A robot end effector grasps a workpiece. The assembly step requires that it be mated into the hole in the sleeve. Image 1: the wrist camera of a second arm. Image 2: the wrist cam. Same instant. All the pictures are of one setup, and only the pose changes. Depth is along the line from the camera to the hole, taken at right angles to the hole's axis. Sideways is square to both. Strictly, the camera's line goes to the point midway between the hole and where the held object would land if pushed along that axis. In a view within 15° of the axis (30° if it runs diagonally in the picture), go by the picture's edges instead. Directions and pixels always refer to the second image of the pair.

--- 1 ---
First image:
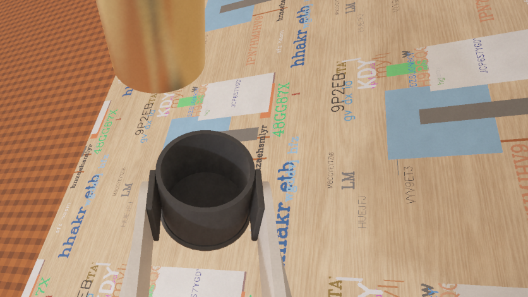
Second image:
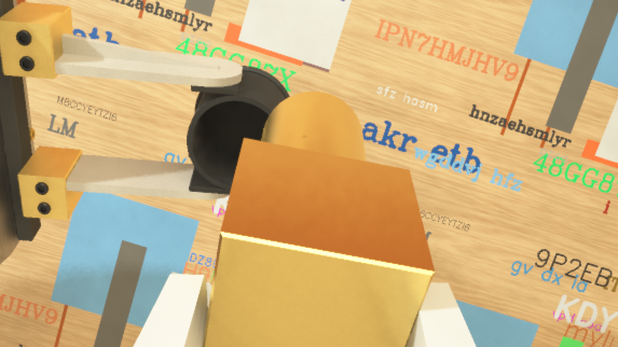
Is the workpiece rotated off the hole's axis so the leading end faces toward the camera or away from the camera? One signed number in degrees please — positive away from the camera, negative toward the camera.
0
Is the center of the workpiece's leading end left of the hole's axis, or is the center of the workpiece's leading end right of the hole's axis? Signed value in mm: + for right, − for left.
23.6
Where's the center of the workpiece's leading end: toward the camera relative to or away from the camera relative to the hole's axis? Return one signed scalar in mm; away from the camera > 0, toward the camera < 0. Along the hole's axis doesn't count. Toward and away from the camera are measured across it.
-16.3
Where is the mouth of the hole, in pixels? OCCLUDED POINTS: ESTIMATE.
(236, 145)
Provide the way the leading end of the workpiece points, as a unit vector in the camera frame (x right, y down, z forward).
[0.07, -0.56, 0.82]

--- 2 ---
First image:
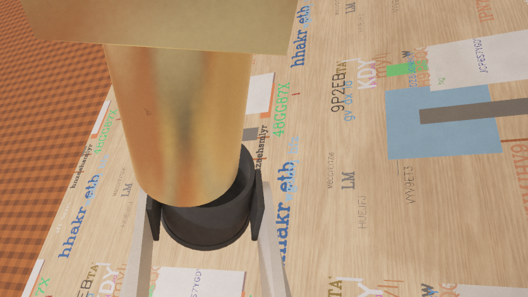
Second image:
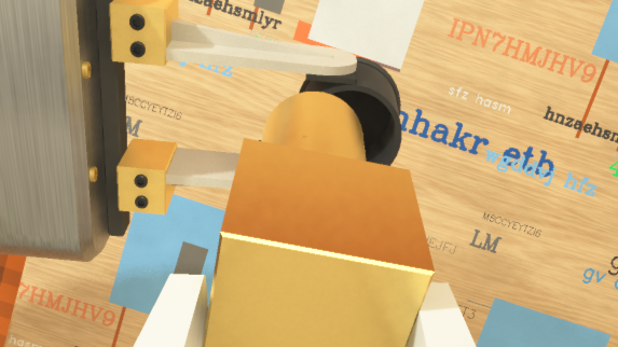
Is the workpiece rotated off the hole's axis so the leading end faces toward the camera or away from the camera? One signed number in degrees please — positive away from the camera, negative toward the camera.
-1
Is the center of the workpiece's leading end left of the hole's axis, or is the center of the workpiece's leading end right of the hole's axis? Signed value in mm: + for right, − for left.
-11.2
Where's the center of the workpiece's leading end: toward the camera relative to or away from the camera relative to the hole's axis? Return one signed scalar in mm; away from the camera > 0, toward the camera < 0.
-6.5
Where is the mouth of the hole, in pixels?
(348, 137)
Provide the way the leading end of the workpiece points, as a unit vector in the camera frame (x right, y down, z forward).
[0.07, -0.56, 0.82]

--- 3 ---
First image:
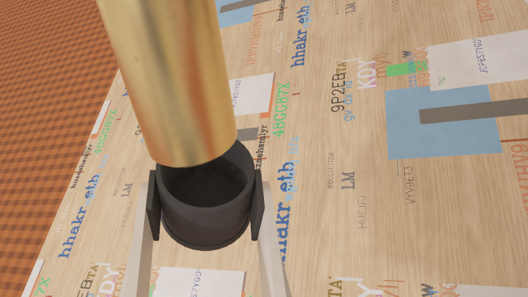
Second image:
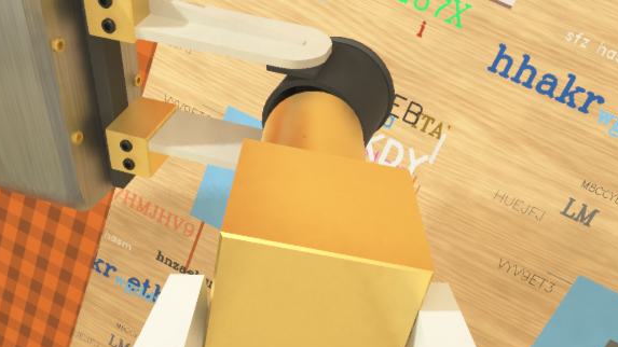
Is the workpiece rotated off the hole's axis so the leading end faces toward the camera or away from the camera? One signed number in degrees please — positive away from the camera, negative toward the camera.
19
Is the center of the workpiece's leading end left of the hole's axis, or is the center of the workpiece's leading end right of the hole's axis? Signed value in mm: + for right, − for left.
1.5
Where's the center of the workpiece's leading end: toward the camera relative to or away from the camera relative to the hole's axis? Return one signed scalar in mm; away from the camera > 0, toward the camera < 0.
-5.1
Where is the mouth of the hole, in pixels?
(311, 131)
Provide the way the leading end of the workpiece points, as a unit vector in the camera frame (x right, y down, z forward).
[0.07, -0.56, 0.82]
